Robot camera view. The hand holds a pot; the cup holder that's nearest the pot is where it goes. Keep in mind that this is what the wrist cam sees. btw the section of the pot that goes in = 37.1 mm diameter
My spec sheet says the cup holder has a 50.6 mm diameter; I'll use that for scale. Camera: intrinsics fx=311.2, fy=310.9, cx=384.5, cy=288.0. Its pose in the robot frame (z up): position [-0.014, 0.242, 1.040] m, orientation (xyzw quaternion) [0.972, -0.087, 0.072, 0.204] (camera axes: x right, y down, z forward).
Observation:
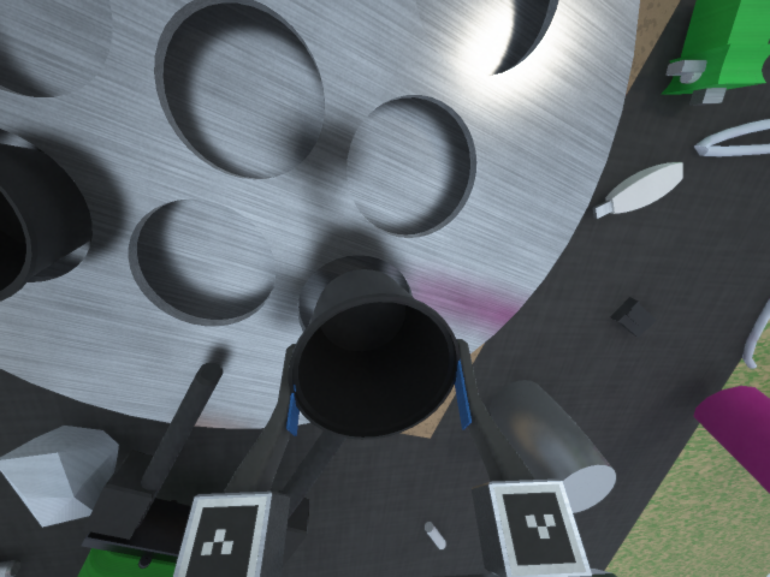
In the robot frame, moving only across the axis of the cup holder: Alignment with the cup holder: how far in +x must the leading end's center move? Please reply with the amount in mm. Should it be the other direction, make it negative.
-2
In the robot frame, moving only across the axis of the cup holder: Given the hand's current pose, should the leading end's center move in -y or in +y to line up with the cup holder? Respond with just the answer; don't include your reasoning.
-y
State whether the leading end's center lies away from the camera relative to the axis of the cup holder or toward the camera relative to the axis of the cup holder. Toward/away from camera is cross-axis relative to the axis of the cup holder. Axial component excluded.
Toward
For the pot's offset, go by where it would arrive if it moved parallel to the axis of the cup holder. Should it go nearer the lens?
No
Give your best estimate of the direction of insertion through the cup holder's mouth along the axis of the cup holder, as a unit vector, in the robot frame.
[0.00, 0.00, -1.00]
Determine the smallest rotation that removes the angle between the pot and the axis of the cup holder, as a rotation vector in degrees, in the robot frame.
[0, 0, 0]
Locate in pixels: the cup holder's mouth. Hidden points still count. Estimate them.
[357, 310]
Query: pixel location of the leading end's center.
[362, 312]
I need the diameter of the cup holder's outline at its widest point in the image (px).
116
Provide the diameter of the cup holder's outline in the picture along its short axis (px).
102
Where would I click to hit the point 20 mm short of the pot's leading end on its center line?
[369, 339]
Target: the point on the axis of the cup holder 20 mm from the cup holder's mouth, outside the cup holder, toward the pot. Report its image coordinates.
[362, 334]
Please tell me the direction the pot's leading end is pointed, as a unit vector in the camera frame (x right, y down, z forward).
[-0.18, -0.38, 0.91]
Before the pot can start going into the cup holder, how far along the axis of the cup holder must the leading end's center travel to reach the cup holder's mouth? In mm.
11 mm
